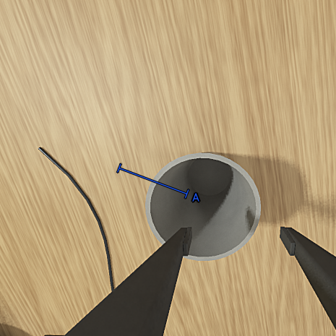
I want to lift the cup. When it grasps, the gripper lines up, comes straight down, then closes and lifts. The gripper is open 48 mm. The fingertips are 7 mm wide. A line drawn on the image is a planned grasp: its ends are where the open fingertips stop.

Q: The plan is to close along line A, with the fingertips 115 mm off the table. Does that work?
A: No
